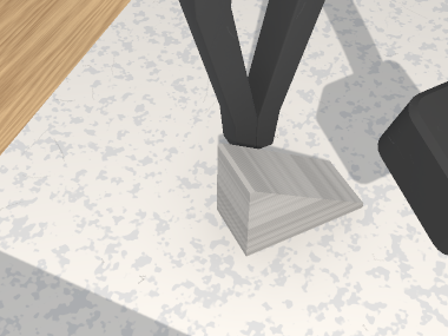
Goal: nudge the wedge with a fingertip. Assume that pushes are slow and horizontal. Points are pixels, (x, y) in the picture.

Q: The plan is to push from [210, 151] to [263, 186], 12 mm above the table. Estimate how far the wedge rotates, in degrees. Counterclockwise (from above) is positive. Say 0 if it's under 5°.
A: 0
